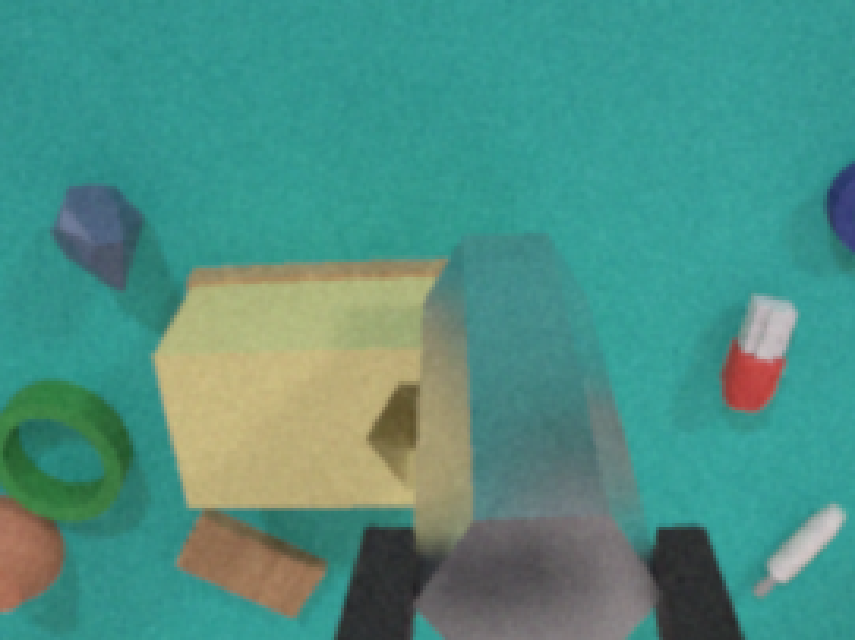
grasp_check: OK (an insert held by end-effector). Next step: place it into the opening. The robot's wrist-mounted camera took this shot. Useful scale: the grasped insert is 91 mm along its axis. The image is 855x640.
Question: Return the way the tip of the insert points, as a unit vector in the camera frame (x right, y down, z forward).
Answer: [-0.04, -0.64, 0.77]
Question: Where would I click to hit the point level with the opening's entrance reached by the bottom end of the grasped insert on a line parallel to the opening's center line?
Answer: [505, 296]
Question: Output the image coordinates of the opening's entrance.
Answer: [440, 437]
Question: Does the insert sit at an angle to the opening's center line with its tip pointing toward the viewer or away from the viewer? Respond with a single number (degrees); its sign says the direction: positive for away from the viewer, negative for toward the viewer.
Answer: -0.9
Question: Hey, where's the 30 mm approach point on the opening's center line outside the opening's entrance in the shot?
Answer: [435, 517]
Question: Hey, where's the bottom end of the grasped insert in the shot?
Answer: [505, 299]
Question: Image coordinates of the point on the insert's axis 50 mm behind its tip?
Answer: [520, 432]
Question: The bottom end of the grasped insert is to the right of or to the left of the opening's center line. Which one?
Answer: Right
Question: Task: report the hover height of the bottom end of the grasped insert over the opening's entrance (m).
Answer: 0.0017 m
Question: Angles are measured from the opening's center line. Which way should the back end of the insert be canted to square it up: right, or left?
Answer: It should be canted left.
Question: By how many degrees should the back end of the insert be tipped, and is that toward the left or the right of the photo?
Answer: 2.0°, toward the left.
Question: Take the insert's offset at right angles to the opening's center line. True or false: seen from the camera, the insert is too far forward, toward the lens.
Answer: True
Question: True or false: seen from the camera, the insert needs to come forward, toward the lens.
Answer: False
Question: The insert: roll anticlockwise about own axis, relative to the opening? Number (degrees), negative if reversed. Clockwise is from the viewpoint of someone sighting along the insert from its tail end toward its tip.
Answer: 0.0
